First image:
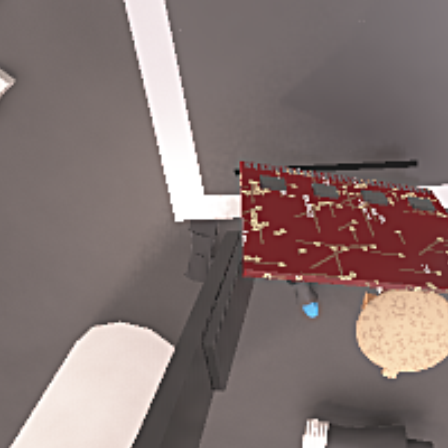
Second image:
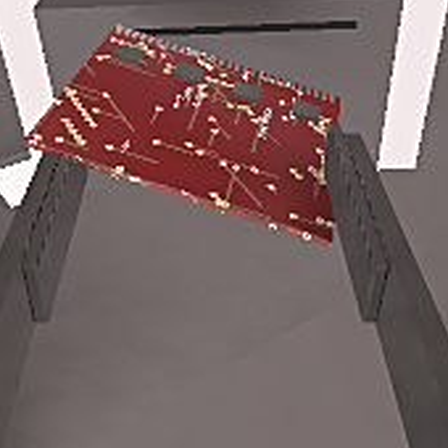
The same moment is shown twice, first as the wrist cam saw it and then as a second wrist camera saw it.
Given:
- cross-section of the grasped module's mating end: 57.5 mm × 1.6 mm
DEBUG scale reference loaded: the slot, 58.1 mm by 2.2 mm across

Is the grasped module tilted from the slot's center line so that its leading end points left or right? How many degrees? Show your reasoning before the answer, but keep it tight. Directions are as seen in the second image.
Leading end at [227, 63]
50 mm back along its center line: [180, 183]
If it were straight, that would be at [233, 201]
The difference has a component of 50.6 px left
At about 5.49 px/mm, that's 50.6 / 5.49 = 9.2 mm
Its back end leans asin(9.2 / 50) = 11° that way, so its leading end points right
Answer: right, 11°

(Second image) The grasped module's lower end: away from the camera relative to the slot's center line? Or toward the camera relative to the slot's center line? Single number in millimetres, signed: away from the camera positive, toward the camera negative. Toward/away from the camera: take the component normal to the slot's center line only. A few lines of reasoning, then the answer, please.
The second image: leading end at [227, 63], slot at [244, 28]
The first image: leading end at [340, 177], slot at [325, 167]
Let g be the gap along the axis, d the offset away from the second image's camera, and s the offset to the right in the second image
s ≈ -5.0 mm
In the second image it looks 7.8 mm out along the axis: 0.46 g + 0.89 d + 0.03 s = 7.8
In the first image it looks 2.2 mm out along the axis: 0.35 g - 0.91 d + 0.23 s = 2.2
Solving: g = 14.0 mm, d = 1.7 mm
Answer: +1.7

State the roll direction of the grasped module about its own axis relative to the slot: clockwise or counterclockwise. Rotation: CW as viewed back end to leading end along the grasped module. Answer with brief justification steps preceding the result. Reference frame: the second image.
Across its leading end, its midline runs from [119, 28] to [335, 98]
Matched to the slot, that would run from [118, 57] to [343, 69]
So it's rolled about 17° clockwise
Answer: clockwise

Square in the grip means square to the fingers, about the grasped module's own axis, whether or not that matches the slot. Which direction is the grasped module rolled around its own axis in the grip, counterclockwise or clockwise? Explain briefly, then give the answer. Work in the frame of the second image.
Across its leading end, its midline runs from [119, 28] to [335, 98]
Square in the fingers, that would run from [118, 53] to [342, 73]
So it's rolled about 14° clockwise
Answer: clockwise

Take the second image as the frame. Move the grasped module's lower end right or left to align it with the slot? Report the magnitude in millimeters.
right, 5.0 mm

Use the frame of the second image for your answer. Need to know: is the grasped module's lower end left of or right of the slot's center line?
left

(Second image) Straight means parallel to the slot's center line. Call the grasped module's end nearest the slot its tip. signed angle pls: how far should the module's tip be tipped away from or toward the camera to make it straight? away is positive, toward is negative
-5°

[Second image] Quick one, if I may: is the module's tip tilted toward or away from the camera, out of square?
Away
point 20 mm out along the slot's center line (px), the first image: [322, 192]
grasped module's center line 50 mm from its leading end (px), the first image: [379, 277]
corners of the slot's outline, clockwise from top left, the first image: [234, 168], [416, 160], [416, 167], [236, 175]
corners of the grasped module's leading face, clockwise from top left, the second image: [120, 25], [336, 95], [334, 101], [119, 31]
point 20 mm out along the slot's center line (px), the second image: [248, 68]
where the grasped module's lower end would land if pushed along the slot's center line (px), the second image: [226, 36]
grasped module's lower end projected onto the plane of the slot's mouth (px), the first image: [341, 161]
